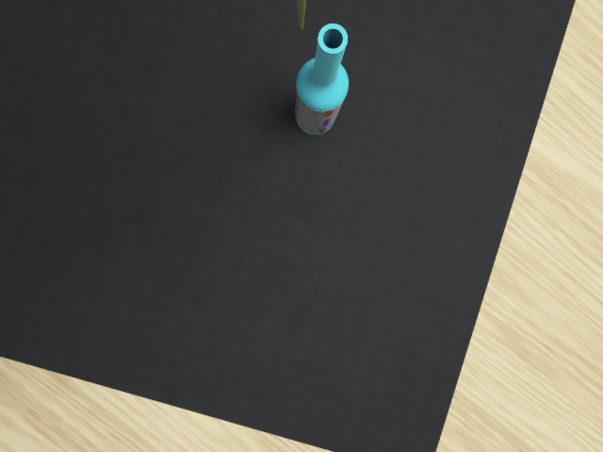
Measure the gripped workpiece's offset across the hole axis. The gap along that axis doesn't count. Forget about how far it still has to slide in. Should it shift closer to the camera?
No

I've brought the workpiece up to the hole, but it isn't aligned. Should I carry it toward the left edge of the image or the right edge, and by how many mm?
The right edge, 12.7 mm

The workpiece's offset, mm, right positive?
-12.7 mm

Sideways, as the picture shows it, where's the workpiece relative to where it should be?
Too far left
